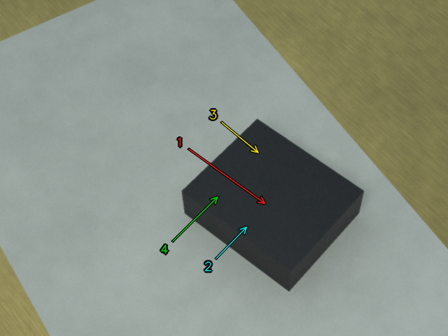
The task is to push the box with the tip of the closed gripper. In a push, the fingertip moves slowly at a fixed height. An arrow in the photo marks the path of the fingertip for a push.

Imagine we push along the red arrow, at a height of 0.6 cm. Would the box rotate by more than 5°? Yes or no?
No
